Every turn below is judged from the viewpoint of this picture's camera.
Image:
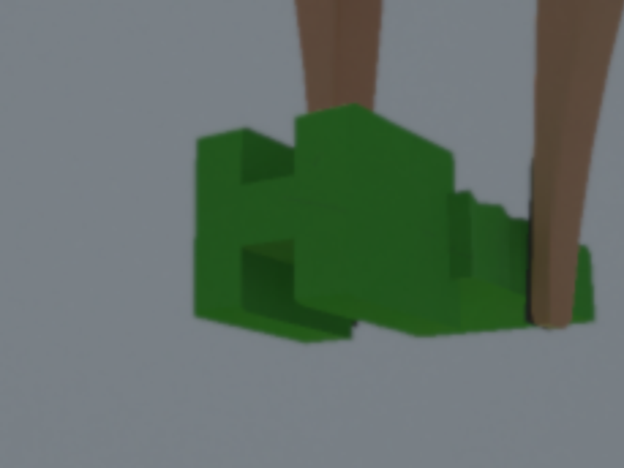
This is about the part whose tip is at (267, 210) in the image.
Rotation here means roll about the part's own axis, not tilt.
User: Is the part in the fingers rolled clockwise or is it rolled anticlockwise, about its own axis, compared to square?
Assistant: Anticlockwise
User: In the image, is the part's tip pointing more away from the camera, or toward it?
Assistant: Toward
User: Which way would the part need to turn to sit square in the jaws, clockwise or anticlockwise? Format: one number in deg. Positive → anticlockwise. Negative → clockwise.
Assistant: -5.5
